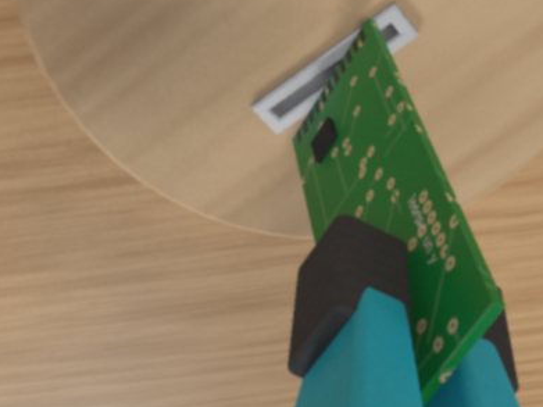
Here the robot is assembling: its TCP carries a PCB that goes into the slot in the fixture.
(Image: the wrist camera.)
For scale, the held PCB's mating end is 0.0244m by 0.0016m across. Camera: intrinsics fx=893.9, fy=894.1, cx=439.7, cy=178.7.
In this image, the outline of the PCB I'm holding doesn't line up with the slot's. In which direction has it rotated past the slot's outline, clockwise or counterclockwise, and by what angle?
Counterclockwise, 21.5°.
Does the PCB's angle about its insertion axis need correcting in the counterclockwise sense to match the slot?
No.
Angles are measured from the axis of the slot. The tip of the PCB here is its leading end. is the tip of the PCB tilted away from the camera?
no
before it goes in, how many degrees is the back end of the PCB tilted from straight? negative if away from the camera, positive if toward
-2.1°
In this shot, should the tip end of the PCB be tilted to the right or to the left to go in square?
It should be tilted to the right.
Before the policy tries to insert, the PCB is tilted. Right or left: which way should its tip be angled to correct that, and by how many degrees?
Right, 7.8 degrees
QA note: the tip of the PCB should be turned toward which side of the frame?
Right
